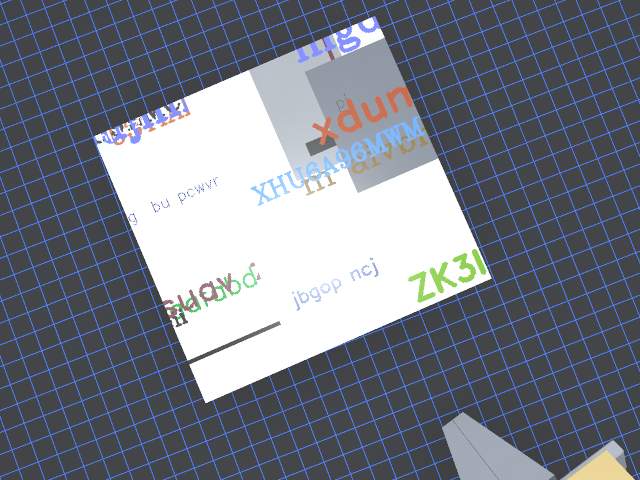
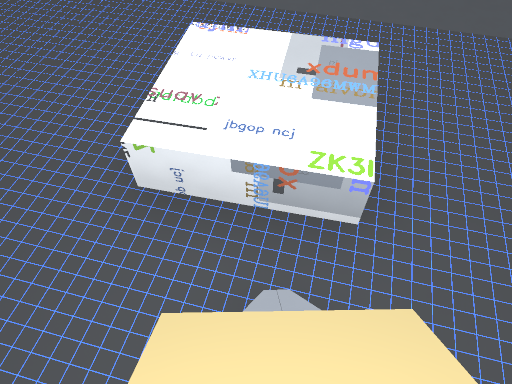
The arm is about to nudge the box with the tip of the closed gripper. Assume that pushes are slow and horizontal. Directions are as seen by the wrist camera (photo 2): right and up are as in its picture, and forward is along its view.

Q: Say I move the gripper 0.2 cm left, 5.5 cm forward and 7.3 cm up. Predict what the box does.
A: It slides along with almost no turn.

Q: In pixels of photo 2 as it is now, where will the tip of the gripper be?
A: [267, 157]

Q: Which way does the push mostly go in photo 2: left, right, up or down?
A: up

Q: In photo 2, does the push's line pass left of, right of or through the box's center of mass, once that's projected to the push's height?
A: Through it
